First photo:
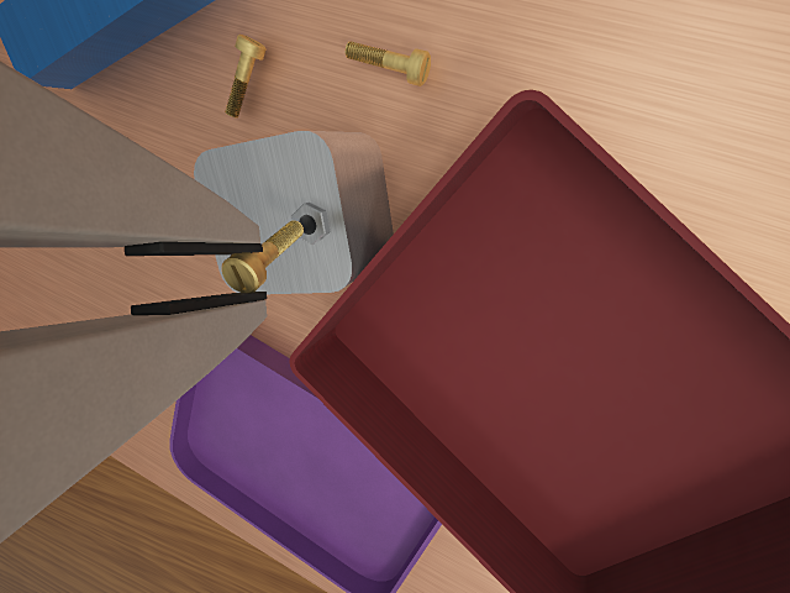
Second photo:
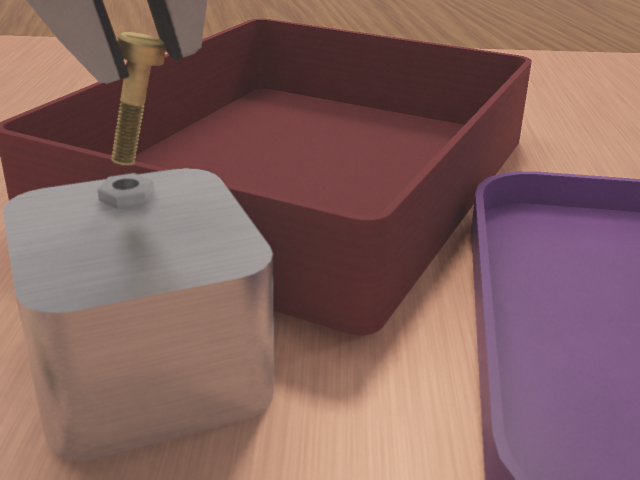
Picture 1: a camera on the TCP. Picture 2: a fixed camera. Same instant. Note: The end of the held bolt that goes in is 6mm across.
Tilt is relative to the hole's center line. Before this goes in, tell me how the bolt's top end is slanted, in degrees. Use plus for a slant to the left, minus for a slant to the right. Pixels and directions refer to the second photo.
-14°
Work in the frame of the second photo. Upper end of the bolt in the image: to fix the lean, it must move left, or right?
left
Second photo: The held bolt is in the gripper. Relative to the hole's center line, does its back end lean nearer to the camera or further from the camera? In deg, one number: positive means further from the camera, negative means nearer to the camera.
2
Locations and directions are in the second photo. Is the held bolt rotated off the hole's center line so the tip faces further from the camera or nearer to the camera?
nearer
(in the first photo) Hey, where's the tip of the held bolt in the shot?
(296, 228)
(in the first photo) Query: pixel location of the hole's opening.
(307, 224)
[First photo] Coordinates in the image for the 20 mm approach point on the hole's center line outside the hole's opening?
(271, 236)
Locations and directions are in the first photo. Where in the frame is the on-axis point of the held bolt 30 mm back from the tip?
(241, 274)
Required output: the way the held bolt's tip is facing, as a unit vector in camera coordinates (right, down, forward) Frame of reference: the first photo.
[0.31, -0.54, 0.78]
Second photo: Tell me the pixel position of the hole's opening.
(125, 184)
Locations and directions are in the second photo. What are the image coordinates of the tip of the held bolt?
(123, 161)
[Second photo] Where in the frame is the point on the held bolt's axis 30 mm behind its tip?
(141, 44)
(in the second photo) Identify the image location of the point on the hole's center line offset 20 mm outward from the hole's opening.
(117, 109)
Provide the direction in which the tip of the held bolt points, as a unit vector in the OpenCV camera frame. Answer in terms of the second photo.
[-0.25, 0.89, 0.38]
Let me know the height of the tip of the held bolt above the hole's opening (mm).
6.5 mm
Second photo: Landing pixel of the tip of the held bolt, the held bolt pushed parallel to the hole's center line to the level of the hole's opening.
(125, 184)
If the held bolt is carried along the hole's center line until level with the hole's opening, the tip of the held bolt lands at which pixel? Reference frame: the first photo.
(307, 224)
